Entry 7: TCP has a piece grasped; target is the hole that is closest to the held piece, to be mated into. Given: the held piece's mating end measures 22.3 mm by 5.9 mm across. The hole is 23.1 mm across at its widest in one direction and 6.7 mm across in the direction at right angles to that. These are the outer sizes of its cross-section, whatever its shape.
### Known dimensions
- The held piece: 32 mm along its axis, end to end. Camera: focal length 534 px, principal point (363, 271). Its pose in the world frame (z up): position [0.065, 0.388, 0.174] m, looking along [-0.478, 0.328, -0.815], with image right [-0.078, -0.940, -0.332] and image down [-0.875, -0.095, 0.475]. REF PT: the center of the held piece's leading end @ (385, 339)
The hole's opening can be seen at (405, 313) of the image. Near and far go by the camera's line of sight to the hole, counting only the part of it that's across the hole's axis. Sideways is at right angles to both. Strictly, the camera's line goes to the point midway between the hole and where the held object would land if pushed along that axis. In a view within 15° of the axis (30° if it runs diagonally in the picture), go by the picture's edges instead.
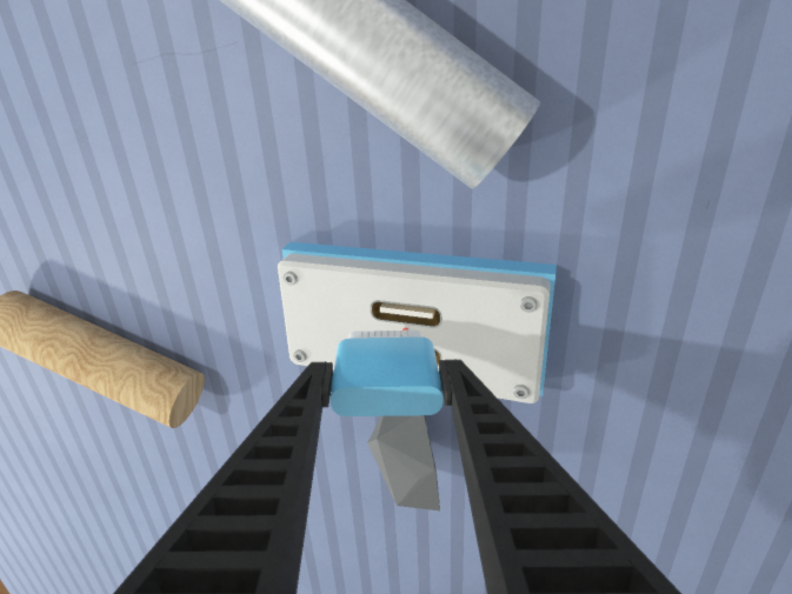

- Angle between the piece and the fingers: 0 deg
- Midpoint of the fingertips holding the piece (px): (385, 367)
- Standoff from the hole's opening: 1.63 cm
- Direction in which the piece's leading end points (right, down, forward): [0.03, -0.35, 0.93]
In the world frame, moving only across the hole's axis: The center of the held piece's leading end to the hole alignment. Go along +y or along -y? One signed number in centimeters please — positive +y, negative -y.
-0.18
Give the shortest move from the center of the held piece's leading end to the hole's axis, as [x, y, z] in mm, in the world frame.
[0.0, -1.8, 0.0]
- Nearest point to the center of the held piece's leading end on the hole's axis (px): (390, 339)
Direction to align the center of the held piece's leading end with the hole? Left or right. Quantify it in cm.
Right, 0.16 cm
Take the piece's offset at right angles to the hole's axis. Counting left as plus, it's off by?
1.6 mm
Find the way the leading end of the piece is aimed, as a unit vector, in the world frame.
[-0.14, 0.32, -0.94]
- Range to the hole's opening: 17.5 cm
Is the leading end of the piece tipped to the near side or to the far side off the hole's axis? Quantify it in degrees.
Far side, 12 deg
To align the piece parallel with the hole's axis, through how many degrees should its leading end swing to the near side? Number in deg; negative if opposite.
12
